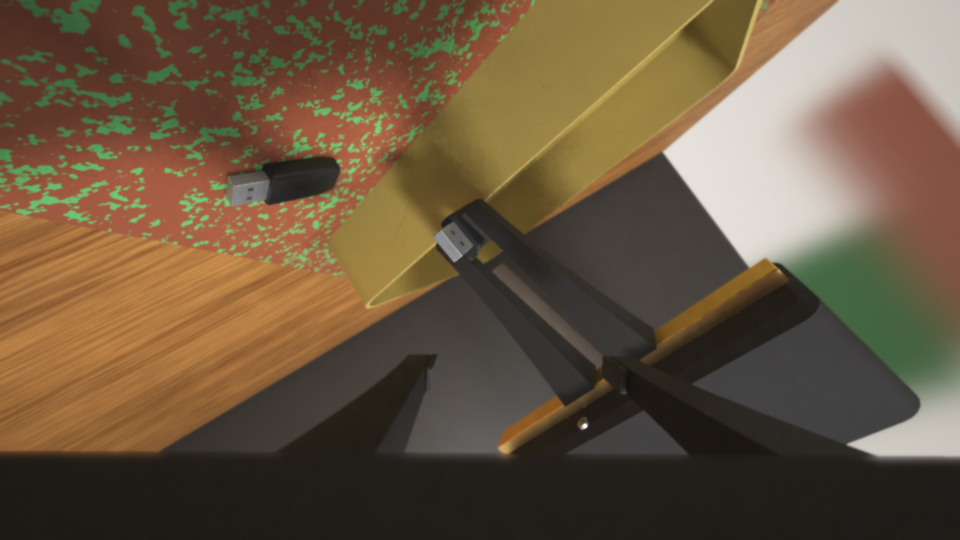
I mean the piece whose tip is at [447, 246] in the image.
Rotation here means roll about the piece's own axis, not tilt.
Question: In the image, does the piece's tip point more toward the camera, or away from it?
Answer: toward
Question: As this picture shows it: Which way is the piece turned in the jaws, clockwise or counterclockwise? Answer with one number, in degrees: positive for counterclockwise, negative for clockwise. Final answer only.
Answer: -7.4
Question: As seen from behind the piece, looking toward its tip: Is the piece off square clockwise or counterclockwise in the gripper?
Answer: counterclockwise
